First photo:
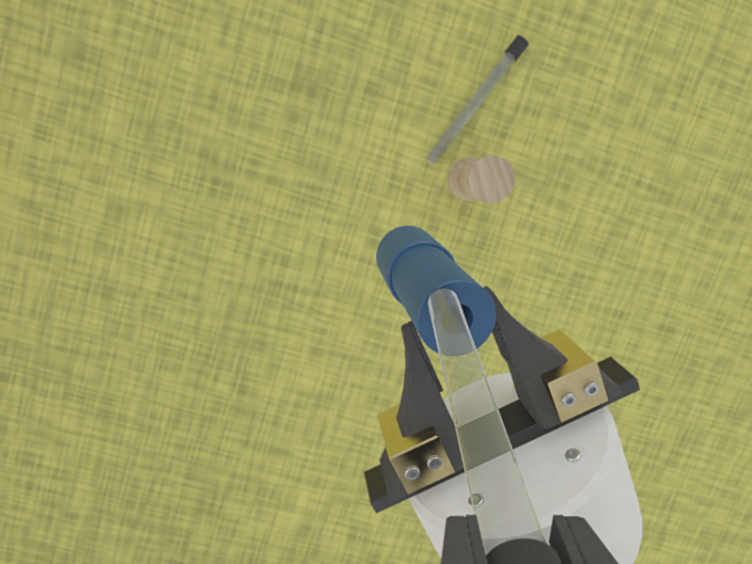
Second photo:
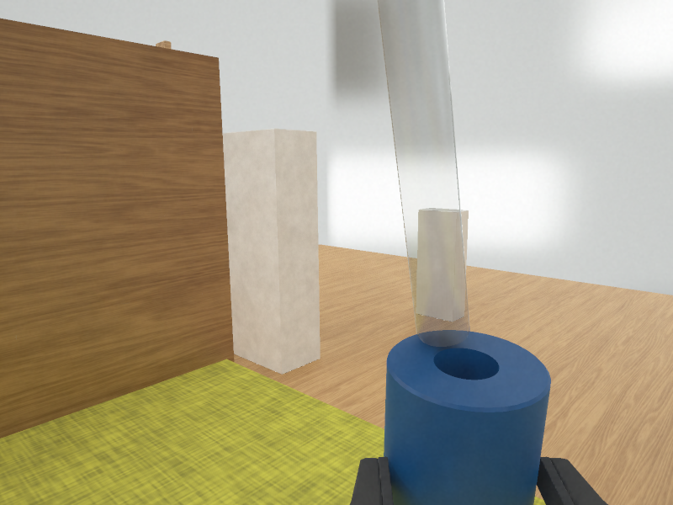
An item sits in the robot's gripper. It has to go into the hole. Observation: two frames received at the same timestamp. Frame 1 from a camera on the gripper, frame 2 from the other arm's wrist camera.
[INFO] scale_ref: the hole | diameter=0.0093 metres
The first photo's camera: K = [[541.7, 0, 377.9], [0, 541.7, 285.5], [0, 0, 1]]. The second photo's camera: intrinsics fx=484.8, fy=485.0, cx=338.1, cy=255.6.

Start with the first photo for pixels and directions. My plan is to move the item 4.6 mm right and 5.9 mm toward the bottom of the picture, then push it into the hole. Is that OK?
Not yet. Tilt the item's tail end 7.6 degrees right and 4.7 degrees toward the top of the picture, pivoting on its tip. Then make that move, and push it straight in.
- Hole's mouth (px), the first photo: (457, 319)
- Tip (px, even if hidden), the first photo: (442, 301)
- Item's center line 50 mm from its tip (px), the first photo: (472, 403)
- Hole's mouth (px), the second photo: (465, 362)
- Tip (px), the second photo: (443, 334)
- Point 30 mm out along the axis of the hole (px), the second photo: (483, 153)
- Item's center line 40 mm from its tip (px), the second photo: (417, 69)
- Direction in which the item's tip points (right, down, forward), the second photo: [0.15, 0.94, 0.31]
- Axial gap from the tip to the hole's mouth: 1.0 mm
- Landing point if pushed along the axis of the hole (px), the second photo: (443, 340)
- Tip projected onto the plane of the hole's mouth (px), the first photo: (442, 300)
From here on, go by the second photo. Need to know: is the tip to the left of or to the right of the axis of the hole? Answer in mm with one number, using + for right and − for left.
-3.6
